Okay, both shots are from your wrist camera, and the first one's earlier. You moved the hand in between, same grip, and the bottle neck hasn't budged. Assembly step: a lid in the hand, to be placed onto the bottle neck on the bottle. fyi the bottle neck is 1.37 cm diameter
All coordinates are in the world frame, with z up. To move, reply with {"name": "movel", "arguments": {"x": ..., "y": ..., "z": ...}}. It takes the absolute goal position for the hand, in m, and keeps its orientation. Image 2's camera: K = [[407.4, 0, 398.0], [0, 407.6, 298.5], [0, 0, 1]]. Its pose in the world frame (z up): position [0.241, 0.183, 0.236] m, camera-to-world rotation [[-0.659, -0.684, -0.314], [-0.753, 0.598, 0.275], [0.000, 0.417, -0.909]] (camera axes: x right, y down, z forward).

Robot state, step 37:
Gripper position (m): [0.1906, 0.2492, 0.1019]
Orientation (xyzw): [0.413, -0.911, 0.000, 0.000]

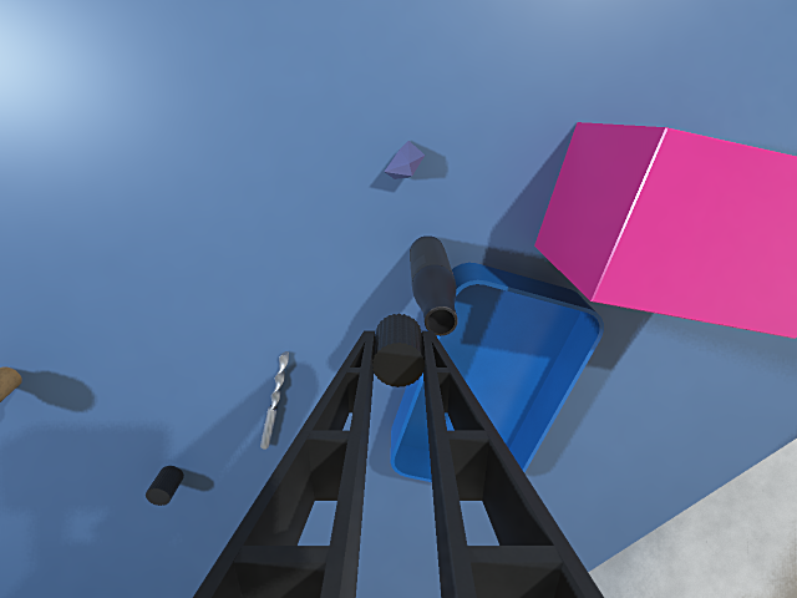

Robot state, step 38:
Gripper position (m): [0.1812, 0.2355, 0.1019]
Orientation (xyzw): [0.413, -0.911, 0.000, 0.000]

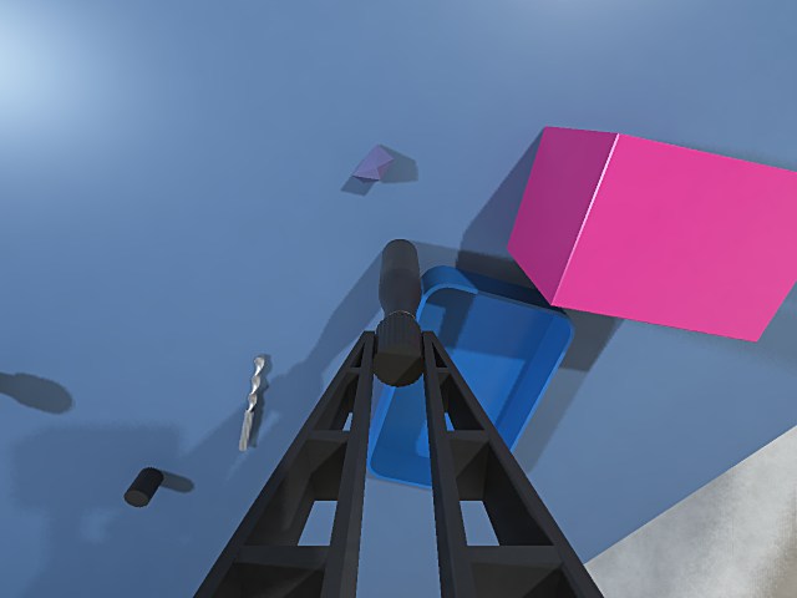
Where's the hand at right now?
[0.1812, 0.2355, 0.1019]
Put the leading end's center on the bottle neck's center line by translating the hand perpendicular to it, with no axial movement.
{"name": "movel", "arguments": {"x": 0.1803, "y": 0.2352, "z": 0.1019}}
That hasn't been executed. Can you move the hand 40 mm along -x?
{"name": "movel", "arguments": {"x": 0.1412, "y": 0.2355, "z": 0.1019}}
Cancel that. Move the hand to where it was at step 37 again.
{"name": "movel", "arguments": {"x": 0.1906, "y": 0.2492, "z": 0.1019}}
